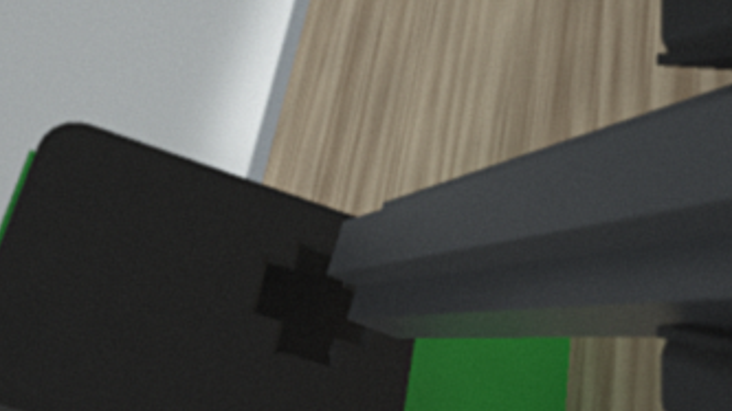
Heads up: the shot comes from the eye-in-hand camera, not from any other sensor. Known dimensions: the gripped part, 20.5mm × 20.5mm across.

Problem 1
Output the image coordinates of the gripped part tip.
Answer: (390, 269)
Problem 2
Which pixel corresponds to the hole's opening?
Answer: (316, 302)
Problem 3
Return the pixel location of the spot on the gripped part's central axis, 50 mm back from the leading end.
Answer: (570, 238)
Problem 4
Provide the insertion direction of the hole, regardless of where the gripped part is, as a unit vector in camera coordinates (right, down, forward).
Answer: [-0.34, 0.37, 0.87]
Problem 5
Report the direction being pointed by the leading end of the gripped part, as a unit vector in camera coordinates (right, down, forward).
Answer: [-0.33, 0.18, 0.93]
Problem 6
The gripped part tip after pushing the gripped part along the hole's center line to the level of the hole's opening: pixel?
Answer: (331, 307)
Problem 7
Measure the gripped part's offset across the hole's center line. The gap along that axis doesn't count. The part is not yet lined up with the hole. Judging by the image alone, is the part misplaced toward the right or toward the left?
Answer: Toward the right
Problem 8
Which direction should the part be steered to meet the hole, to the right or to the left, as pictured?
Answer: It should be steered to the left.
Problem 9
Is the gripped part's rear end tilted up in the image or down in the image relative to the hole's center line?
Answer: Down
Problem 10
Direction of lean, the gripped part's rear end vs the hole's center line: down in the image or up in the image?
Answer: Down
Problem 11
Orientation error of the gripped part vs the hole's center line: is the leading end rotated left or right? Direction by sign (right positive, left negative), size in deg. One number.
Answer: 0
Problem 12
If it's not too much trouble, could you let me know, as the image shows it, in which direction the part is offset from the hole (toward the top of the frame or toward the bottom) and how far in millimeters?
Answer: Toward the bottom of the frame, 0.7 mm
